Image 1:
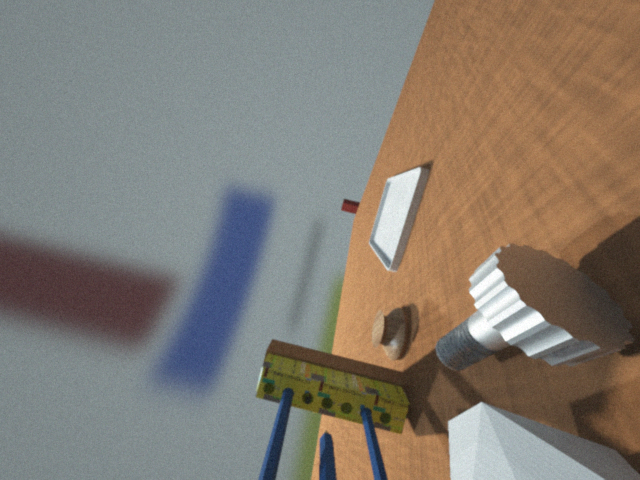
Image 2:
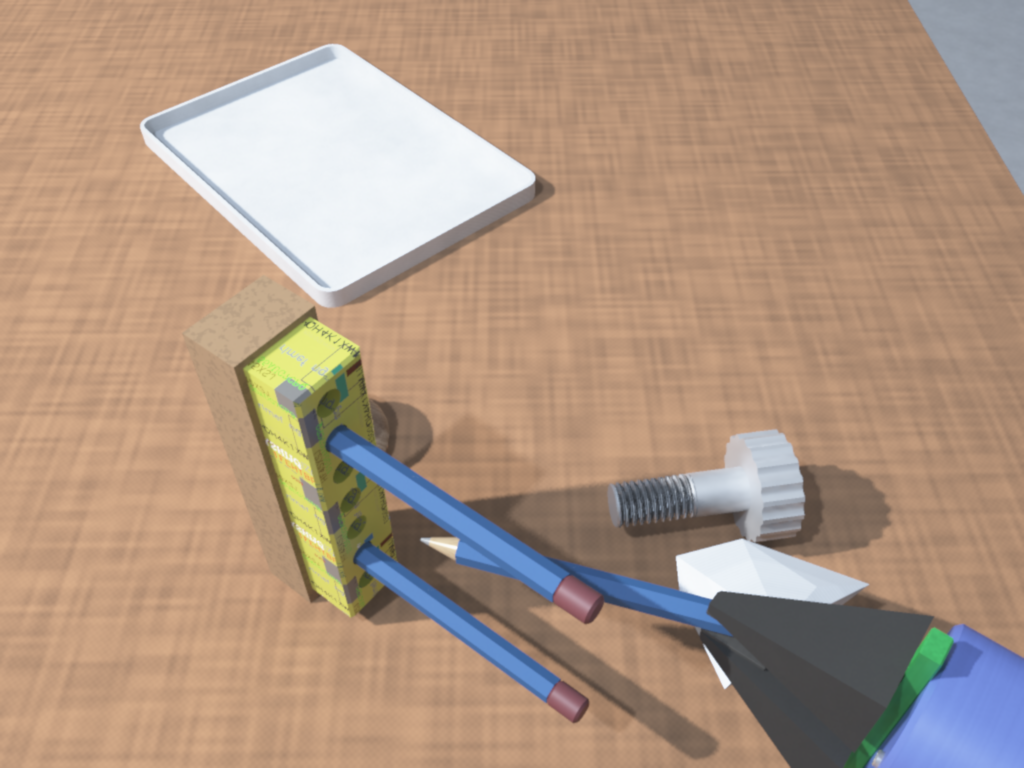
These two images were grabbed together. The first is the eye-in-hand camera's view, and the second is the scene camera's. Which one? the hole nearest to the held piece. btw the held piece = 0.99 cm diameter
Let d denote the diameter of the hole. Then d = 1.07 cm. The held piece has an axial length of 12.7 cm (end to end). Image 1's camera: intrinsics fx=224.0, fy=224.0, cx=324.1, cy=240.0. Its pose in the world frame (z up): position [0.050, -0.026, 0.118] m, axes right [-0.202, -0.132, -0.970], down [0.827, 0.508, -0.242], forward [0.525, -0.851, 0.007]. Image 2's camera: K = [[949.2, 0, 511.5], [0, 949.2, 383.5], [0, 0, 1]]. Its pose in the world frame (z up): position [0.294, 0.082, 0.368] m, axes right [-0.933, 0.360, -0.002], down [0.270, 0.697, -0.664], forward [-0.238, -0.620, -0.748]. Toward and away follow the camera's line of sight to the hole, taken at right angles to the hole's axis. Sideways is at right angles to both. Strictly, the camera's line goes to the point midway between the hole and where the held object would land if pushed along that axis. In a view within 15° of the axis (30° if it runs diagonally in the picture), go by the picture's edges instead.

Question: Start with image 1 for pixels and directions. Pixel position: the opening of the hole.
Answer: (327, 403)
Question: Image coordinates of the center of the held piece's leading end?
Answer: (326, 430)
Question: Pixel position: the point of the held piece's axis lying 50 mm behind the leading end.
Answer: (327, 474)
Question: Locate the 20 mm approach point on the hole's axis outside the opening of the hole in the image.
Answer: (327, 421)
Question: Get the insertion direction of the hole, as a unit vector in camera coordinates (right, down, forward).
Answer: [0.01, 0.00, 1.00]
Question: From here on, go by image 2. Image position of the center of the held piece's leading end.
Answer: (421, 539)
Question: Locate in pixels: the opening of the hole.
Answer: (350, 500)
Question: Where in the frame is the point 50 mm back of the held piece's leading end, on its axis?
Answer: (557, 574)
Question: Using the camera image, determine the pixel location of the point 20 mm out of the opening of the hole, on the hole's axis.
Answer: (391, 528)
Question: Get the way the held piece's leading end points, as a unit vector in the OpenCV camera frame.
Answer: [-0.95, -0.20, 0.26]
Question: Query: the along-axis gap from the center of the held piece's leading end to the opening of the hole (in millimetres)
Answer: 32 mm
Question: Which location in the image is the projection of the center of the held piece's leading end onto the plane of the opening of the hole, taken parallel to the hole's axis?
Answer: (354, 493)
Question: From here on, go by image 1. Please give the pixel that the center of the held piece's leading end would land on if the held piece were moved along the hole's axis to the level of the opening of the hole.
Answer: (326, 400)
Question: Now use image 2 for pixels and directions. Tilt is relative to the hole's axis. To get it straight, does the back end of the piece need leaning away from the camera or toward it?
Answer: Toward the camera
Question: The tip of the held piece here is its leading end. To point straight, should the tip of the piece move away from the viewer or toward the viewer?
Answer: away
